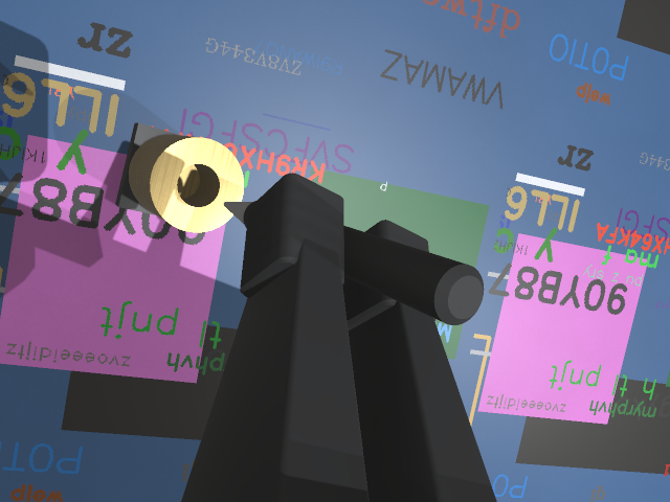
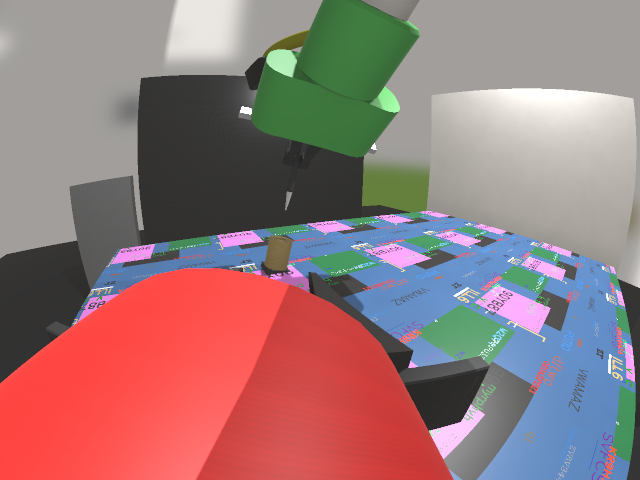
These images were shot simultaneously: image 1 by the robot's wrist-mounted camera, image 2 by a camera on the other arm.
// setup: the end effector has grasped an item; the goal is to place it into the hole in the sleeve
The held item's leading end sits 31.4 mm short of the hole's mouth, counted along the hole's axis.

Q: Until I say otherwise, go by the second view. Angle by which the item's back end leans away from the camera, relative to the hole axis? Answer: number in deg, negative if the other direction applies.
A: 0.0
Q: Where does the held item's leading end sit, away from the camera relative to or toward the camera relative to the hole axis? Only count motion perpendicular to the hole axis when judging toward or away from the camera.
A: Toward
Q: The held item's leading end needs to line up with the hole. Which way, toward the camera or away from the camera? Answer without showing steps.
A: Away
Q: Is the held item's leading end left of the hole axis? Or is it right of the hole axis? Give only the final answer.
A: Left
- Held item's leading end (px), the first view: [225, 204]
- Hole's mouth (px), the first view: [198, 185]
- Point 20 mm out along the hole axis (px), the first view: [221, 193]
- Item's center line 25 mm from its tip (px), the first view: [268, 220]
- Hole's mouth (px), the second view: [281, 238]
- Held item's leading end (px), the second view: [285, 210]
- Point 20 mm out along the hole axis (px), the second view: [284, 220]
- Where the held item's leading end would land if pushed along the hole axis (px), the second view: [279, 239]
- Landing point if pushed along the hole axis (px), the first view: [188, 189]
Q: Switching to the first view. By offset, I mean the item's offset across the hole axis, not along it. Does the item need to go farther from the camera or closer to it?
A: Farther from the camera, by 2 mm.
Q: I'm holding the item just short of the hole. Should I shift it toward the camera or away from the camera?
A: I should shift it away from the camera.
